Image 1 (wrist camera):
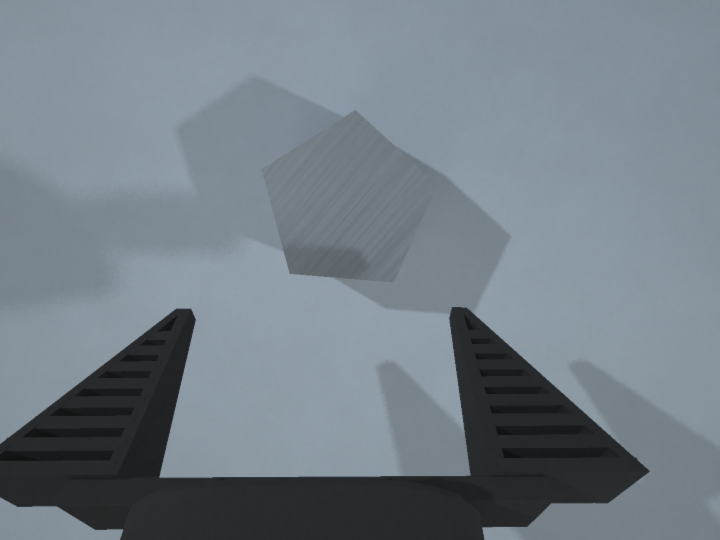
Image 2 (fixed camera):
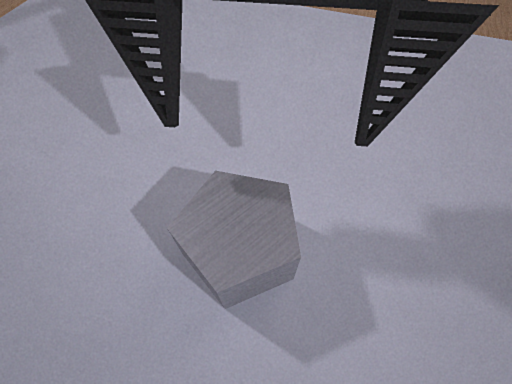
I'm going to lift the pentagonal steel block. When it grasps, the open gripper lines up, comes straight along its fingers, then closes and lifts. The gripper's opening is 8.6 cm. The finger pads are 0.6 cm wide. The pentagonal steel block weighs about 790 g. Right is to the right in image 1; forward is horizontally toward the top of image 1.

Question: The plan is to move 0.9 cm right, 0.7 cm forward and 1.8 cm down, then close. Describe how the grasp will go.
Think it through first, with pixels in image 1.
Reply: Open fingertips: [233, 282] and [465, 281]
Their height above the table: 4.4 cm
Way in: clear.
Between the pads: nothing. They close 0.9 cm short of it.
Answer: The fingers miss it, and close on air.
